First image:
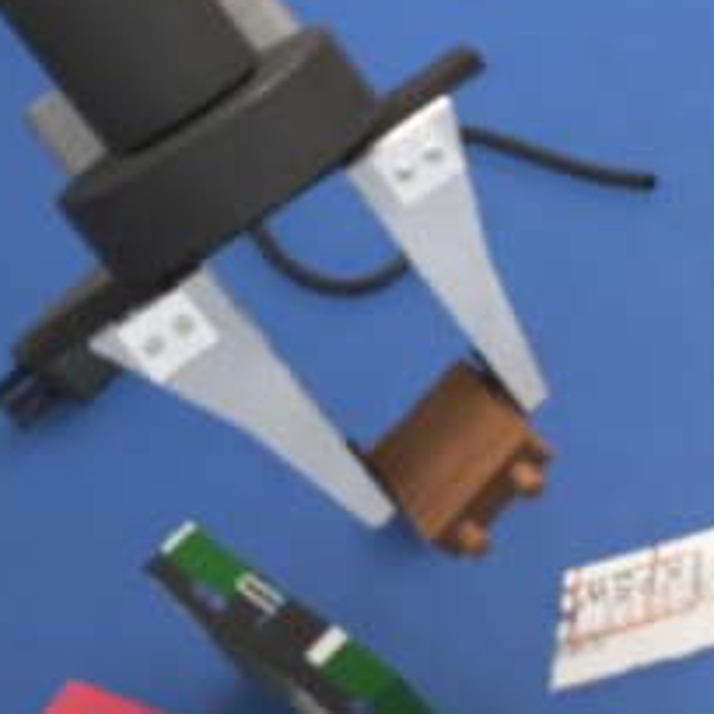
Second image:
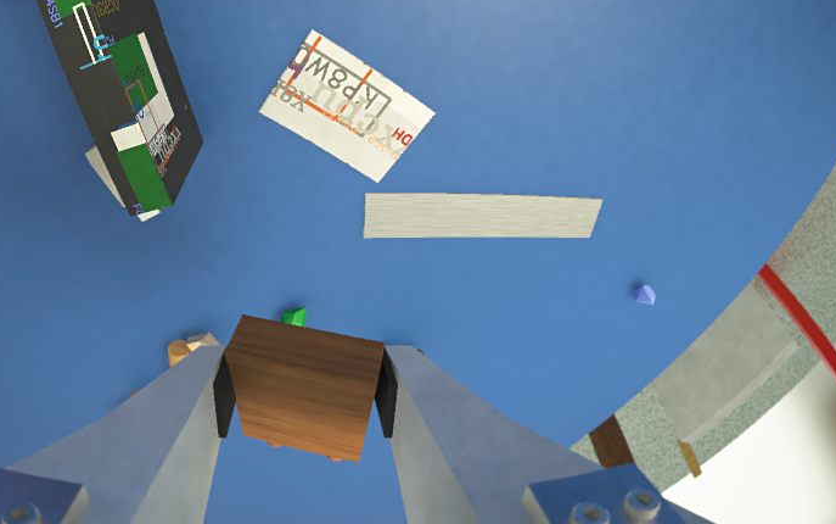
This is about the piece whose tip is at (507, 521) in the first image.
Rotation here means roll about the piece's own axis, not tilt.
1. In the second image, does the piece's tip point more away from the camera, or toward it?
Away
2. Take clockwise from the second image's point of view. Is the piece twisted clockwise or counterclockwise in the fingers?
Clockwise
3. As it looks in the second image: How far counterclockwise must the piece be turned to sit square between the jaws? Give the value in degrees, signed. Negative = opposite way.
15
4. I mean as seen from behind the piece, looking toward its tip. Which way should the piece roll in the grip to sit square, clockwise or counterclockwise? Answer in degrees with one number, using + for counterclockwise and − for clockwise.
15
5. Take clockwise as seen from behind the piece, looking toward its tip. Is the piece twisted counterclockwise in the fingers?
No
